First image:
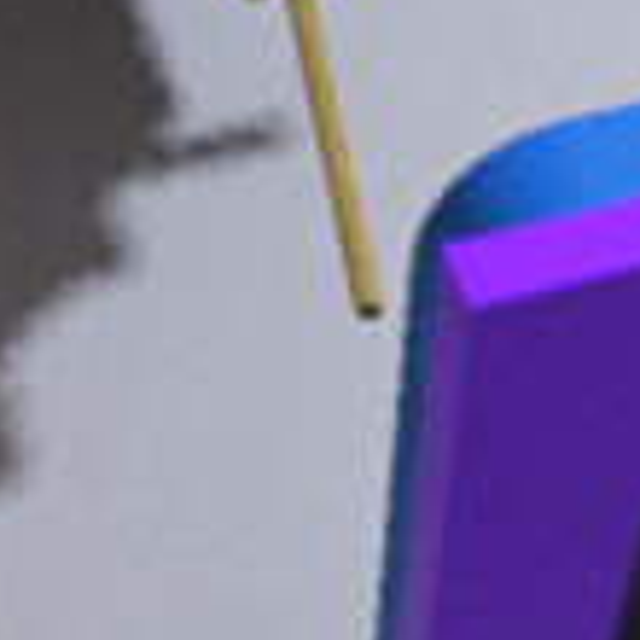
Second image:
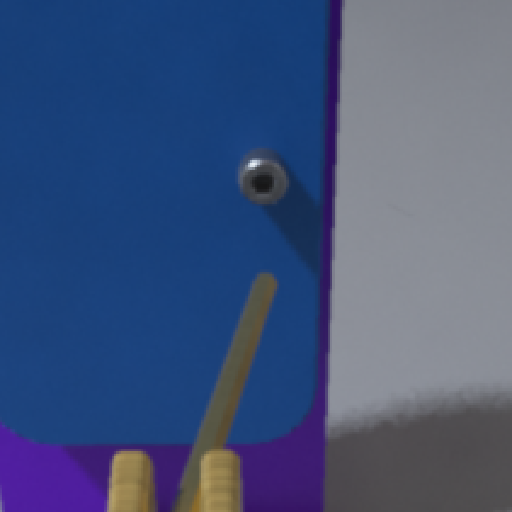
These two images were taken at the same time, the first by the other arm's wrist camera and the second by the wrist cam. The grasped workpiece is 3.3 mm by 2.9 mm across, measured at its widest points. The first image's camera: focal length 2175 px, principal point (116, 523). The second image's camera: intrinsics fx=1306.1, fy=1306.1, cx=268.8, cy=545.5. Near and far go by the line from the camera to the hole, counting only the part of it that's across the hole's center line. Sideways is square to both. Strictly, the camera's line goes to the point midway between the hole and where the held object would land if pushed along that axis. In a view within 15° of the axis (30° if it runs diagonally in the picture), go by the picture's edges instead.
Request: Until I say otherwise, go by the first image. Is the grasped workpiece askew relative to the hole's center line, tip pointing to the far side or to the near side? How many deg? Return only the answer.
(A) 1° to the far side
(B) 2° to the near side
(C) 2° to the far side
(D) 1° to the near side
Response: C
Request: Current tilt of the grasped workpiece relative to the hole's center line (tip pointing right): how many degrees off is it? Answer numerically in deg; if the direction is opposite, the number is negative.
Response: -10
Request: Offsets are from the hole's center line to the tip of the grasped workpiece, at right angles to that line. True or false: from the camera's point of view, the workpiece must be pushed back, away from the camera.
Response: False
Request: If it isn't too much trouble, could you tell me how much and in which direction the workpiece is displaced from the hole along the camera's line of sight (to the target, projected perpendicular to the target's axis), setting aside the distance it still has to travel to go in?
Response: 3.3 mm away from the camera
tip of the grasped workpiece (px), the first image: (370, 313)
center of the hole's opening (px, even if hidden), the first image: (454, 470)
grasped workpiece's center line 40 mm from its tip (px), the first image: (307, 33)
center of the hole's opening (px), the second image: (263, 184)
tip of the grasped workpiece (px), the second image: (265, 282)
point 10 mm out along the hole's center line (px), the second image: (264, 212)
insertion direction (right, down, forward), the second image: [-0.02, -0.63, 0.78]
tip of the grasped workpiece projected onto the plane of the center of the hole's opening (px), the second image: (263, 206)
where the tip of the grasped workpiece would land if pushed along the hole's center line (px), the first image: (451, 490)
